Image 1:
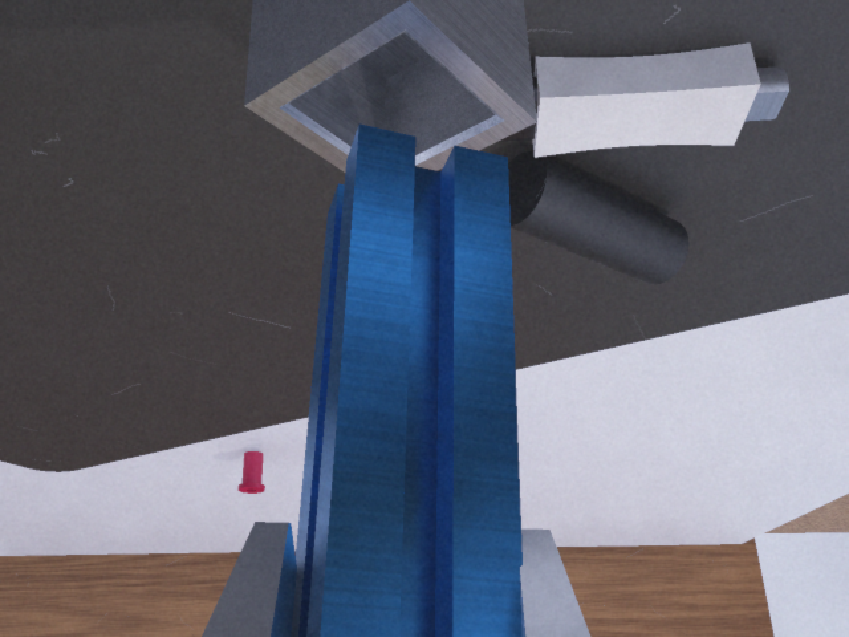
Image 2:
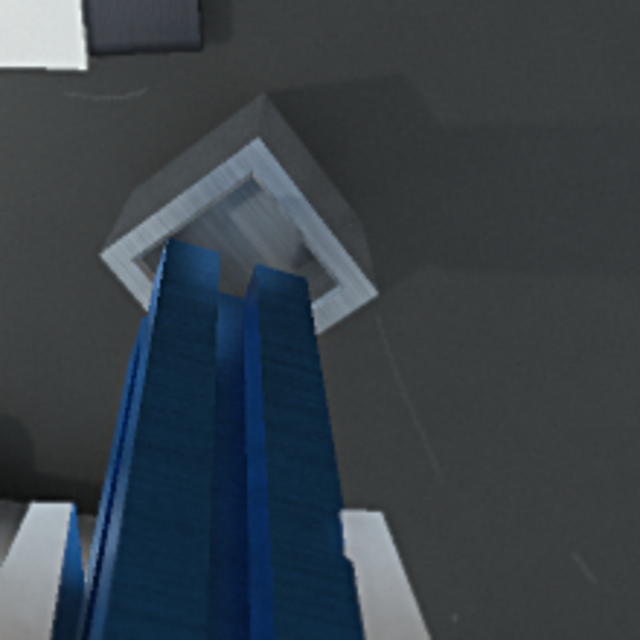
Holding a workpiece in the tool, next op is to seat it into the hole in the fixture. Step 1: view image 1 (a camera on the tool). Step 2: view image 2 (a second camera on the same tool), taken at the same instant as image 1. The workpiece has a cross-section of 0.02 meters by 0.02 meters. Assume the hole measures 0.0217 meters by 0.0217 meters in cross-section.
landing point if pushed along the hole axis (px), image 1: x=410, y=106
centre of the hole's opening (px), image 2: x=239, y=274
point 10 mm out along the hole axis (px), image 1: x=394, y=170

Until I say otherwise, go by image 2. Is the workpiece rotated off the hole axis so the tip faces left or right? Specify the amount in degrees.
left, 3 degrees

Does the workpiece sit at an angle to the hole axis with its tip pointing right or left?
left
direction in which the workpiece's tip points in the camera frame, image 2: [0.00, -0.40, 0.92]

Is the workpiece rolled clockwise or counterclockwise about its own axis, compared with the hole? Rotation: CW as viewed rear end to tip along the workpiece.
counterclockwise

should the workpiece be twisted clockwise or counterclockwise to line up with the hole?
clockwise
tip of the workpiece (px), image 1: x=413, y=187

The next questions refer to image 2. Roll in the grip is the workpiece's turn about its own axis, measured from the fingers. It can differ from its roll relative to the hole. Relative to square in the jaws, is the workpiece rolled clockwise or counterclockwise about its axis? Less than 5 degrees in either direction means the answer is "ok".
clockwise
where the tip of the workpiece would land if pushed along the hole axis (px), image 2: x=222, y=283

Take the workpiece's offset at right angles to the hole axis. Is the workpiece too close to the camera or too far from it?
Too far

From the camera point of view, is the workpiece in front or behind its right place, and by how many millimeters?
Behind, 2 mm
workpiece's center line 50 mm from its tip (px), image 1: x=400, y=552
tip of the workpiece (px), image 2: x=216, y=320
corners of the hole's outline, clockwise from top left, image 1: x=288, y=108, x=404, y=37, x=496, y=120, x=385, y=175

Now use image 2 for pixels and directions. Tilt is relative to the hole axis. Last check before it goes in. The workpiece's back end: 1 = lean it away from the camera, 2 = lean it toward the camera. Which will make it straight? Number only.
2
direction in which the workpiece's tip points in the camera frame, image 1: [0.02, -0.87, 0.49]
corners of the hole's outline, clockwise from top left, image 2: x=139, y=260, x=252, y=178, x=338, y=288, x=226, y=363
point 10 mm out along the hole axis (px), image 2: x=235, y=299
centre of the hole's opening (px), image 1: x=393, y=114

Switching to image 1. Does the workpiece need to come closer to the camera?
No.

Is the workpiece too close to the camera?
Yes.
